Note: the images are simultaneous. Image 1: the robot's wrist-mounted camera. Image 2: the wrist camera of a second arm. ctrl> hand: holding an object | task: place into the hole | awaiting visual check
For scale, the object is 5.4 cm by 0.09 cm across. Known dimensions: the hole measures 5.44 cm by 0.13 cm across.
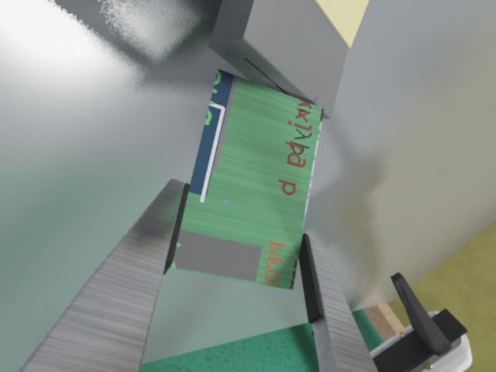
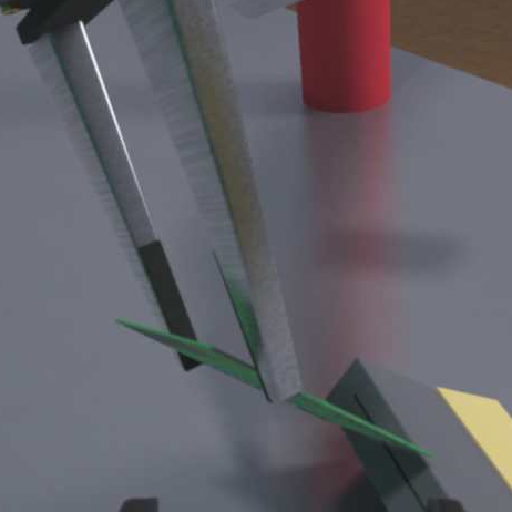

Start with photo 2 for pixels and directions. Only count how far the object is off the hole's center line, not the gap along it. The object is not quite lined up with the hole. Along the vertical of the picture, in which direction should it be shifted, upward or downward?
Downward

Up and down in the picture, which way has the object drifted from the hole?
Up

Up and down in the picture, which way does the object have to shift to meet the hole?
Down

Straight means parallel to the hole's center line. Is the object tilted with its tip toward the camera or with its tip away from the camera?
It's tilted 2° with its tip away from the camera.

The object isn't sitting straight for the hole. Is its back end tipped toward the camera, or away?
Toward

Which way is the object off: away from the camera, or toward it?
away

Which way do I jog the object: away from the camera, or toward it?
toward

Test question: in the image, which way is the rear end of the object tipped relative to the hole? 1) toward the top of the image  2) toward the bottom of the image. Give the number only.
1

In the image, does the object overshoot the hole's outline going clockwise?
No.

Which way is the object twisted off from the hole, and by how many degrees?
Counterclockwise, 29°
